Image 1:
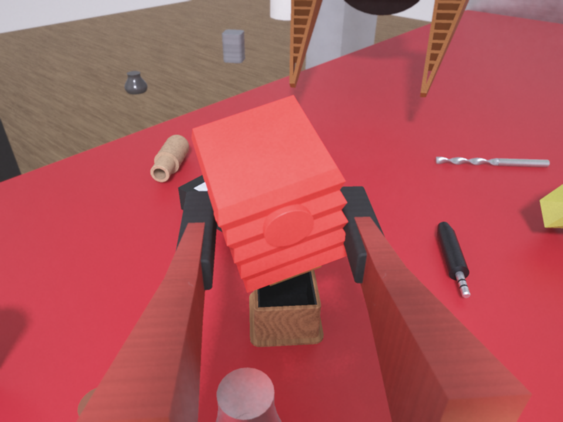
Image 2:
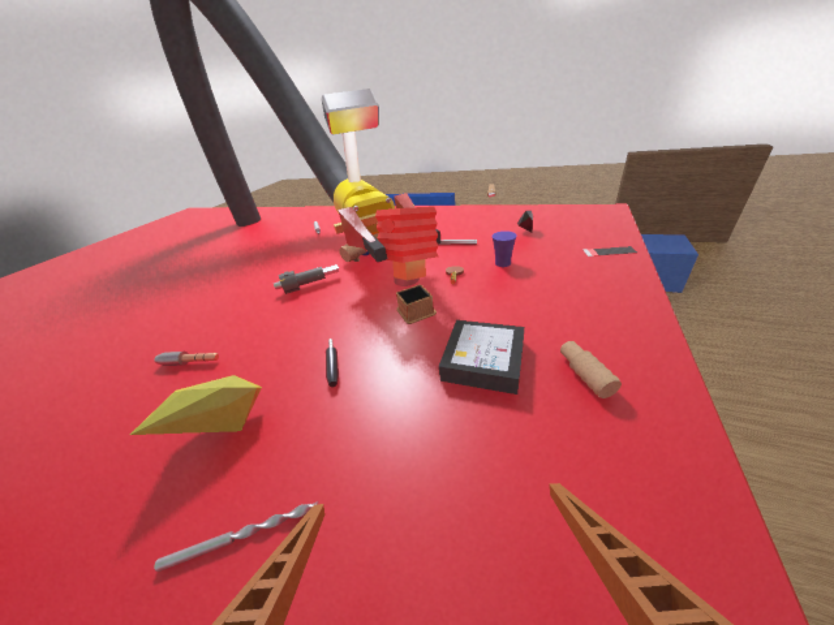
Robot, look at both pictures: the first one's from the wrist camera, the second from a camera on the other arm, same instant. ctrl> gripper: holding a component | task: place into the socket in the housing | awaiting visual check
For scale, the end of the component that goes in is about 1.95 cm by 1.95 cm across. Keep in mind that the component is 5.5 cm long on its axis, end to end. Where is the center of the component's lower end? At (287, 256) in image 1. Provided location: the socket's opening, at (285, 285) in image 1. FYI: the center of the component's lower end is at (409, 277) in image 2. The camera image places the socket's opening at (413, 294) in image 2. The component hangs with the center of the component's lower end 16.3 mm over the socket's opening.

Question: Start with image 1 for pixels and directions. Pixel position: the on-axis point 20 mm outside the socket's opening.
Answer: (286, 245)
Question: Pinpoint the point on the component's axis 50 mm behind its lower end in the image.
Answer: (262, 159)
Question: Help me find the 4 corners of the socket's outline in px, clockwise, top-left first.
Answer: (258, 268), (308, 266), (315, 303), (260, 306)
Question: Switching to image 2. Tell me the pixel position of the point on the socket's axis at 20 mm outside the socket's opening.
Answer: (410, 274)
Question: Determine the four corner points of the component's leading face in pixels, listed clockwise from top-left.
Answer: (394, 277), (412, 274), (425, 276), (407, 280)
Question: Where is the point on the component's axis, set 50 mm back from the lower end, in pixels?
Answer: (405, 214)
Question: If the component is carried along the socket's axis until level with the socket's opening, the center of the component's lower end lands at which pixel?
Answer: (412, 293)
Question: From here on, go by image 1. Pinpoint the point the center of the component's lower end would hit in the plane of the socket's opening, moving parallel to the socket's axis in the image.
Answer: (286, 288)
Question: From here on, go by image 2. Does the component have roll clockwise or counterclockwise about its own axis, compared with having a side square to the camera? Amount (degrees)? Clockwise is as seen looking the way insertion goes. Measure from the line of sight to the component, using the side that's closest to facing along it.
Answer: Counterclockwise, 34°
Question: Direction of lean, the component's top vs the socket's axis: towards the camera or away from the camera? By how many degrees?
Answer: Away, 18°
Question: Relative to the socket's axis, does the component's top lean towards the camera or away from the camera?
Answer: Away
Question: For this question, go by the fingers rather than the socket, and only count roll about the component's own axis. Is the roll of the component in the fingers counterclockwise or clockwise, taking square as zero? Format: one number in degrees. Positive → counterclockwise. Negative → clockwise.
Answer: +15
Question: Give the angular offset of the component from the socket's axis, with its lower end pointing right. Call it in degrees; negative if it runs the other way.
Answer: -5
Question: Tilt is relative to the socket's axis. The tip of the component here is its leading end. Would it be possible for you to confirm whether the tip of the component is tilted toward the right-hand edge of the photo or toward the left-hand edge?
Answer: It is tilted toward the left-hand edge.
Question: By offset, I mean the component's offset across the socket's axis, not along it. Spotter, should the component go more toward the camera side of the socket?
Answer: Yes
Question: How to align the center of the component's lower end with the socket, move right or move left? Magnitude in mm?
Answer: Right, 1 mm
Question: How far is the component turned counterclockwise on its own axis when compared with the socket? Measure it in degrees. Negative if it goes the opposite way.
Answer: +13
